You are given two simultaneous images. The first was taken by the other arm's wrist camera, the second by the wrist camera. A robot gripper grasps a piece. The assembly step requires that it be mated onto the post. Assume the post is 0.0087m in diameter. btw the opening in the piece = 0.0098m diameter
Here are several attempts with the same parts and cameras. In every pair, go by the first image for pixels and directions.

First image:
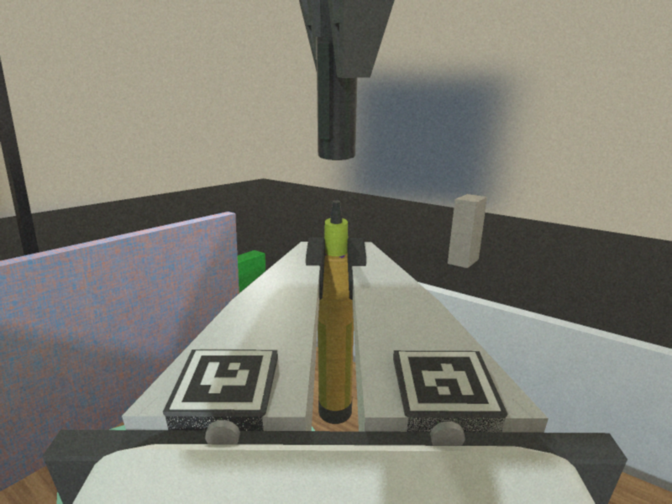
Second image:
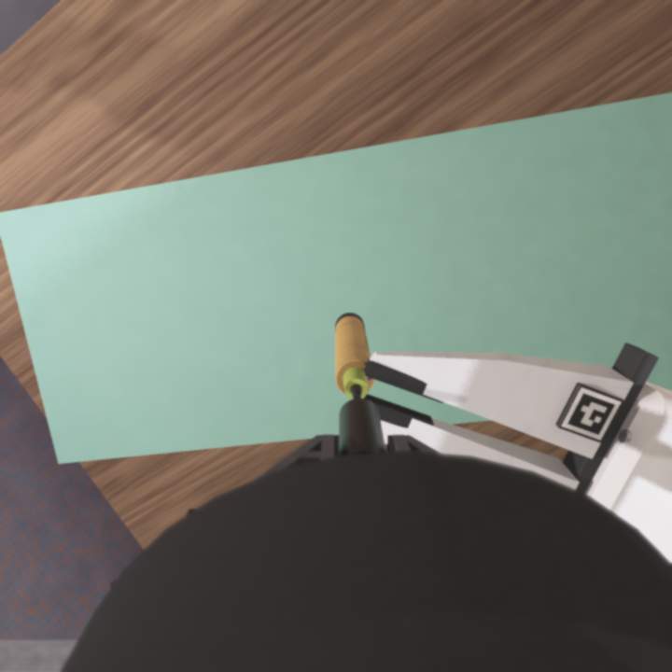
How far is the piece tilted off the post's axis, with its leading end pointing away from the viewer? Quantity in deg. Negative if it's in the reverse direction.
0
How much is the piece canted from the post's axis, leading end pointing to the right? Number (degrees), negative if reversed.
0
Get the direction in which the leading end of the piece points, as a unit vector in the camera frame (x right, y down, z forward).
[-0.01, 0.90, 0.44]

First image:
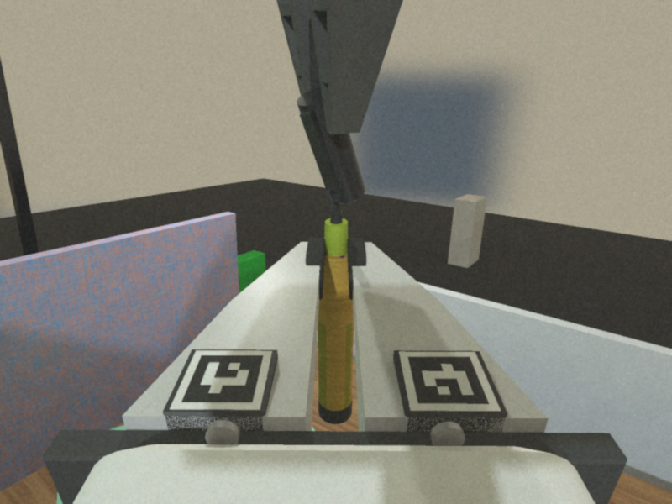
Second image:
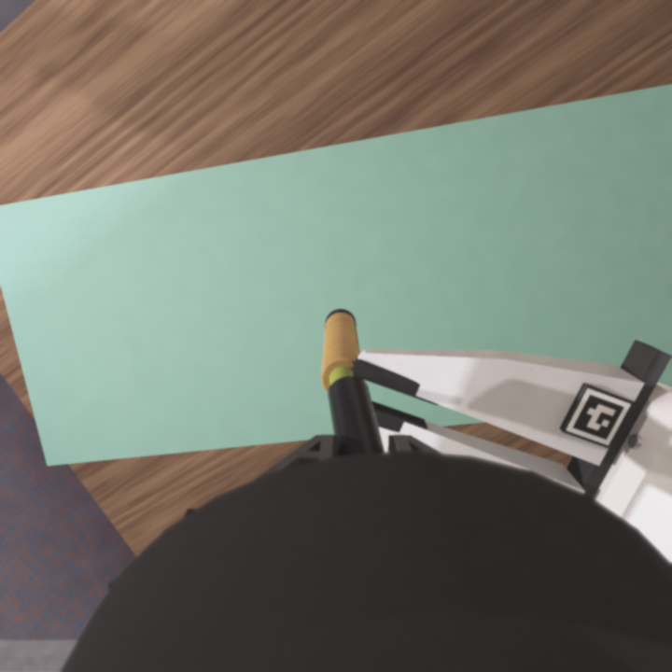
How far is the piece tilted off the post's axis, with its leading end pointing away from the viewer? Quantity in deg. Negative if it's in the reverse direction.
14
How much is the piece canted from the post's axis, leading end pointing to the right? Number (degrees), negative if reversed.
16
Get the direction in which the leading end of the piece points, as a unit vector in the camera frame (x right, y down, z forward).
[0.28, 0.73, 0.62]
